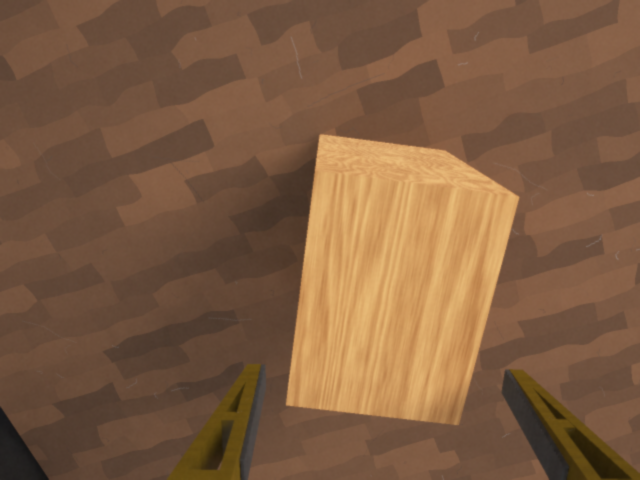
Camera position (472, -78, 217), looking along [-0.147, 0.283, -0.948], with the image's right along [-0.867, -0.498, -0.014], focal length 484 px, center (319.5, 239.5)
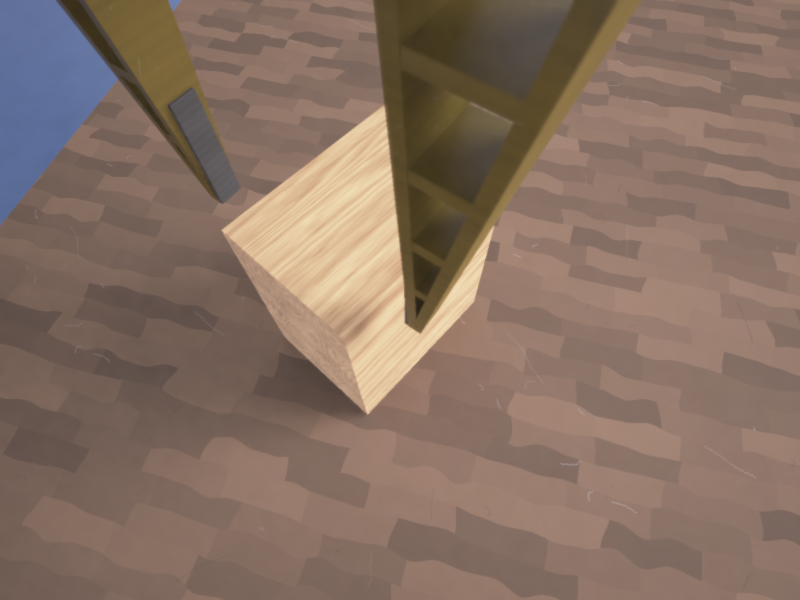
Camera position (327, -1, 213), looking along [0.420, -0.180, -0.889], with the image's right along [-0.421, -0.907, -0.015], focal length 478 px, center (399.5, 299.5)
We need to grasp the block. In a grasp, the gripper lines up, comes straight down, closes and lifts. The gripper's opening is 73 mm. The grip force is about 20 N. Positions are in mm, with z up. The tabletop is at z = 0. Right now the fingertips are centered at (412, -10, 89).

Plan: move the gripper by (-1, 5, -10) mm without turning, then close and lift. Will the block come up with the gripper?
Yes.
